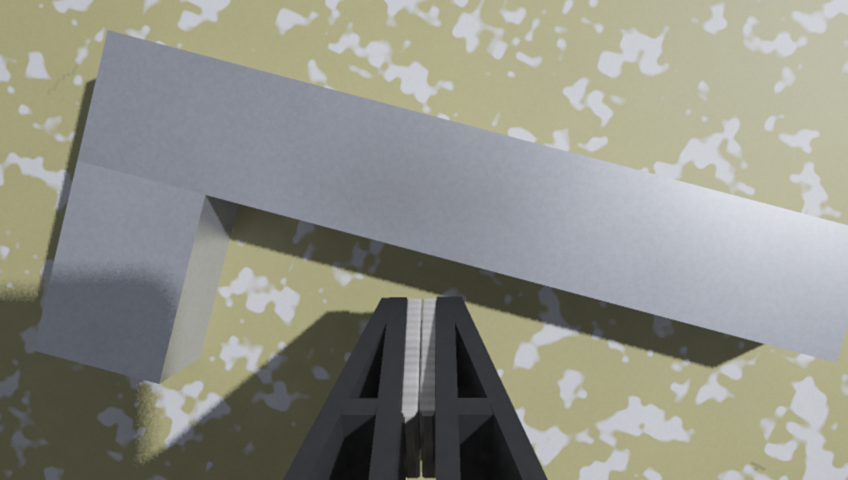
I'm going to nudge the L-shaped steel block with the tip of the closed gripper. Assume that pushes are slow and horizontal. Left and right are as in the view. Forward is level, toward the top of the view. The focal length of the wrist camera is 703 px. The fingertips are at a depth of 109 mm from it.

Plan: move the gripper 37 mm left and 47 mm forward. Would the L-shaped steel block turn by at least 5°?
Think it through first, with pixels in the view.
The push goes from [422, 329] to [183, 25].
In the view, it goes mostly up.
The center of mass is at [402, 211].
The push's line passes left of the center of mass.
Pushing up, left of the center of mass, turns it clockwise.
Answer: Yes.

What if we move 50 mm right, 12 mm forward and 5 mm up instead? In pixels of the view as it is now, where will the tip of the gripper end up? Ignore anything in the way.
[766, 258]

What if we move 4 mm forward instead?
[422, 301]

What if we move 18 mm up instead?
[418, 355]
